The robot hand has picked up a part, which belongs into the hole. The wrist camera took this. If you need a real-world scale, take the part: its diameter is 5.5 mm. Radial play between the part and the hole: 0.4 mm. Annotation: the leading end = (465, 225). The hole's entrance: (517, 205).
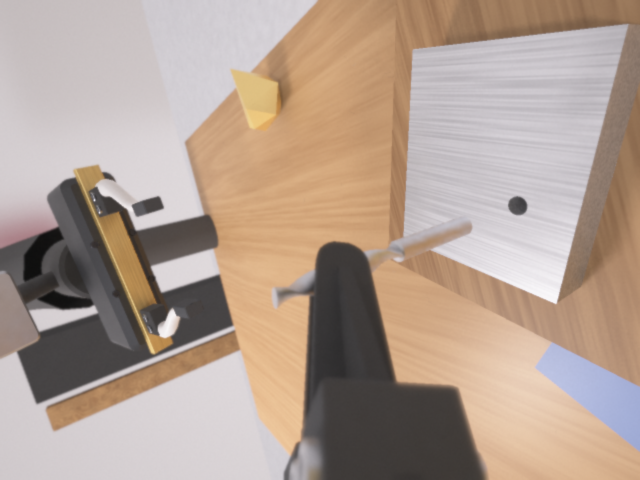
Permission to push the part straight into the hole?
Yes. It's lined up and straight, so push it straight in.
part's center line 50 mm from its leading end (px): (320, 280)
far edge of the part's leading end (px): (459, 227)
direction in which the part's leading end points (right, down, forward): [0.83, -0.26, 0.49]
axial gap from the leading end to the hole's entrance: 26.4 mm
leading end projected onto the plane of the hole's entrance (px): (517, 205)
